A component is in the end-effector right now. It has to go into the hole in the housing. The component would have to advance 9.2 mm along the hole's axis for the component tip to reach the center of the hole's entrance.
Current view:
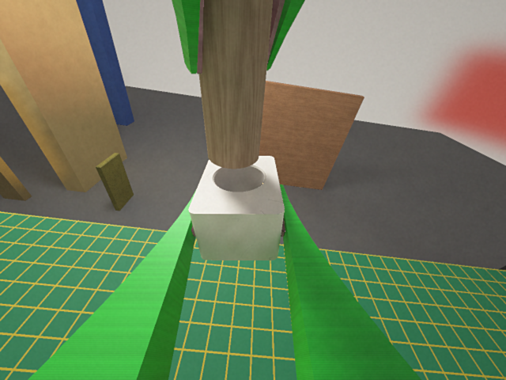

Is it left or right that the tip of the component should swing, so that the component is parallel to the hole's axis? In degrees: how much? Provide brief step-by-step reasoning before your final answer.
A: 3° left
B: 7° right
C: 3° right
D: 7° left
Tip at [233, 154]
50 mm back along its center line: [232, 14]
If it were straight, that would be at [225, 15]
The difference has a component of 7.3 px right
At about 3.12 px/mm, that's 7.3 / 3.12 = 2.3 mm
Its rear end leans asin(2.3 / 50) = 3° that way, so its tip points left
Answer: C
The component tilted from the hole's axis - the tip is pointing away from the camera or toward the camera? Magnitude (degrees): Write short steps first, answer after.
If it were straight, the component would be seen about 65° from end-on
It's seen about 60° from end-on
Its rear end leans 65 - 60 = 5° toward the camera, so its tip points away from the camera
Answer: 5° away
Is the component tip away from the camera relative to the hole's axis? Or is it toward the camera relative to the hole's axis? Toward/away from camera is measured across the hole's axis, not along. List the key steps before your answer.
Tip at [233, 154], hole at [239, 176]
Gap along the axis ≈ 9.2 mm
Pushed straight in, it lands at [234, 171]
Its miss has a component of 5.1 px away from the camera
Scale that way ≈ 1.02 px/mm
Offset = 5.1 / 1.02 = 5.0 mm
Answer: Away
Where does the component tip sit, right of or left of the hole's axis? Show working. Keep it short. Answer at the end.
Tip at [233, 154], hole at [239, 176]
Gap along the axis ≈ 9.2 mm
Pushed straight in, it lands at [234, 171]
Its miss has a component of 4.4 px left
Scale that way ≈ 1.98 px/mm
Offset = 4.4 / 1.98 = 2.2 mm
Answer: Left
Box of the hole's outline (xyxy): [213, 164, 264, 190]
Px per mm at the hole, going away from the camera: 1.1
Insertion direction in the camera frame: [0.00, 0.81, 0.59]
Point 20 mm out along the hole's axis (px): [237, 136]
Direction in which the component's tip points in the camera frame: [-0.06, 0.76, 0.65]
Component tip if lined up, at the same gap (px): [238, 159]
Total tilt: 5°
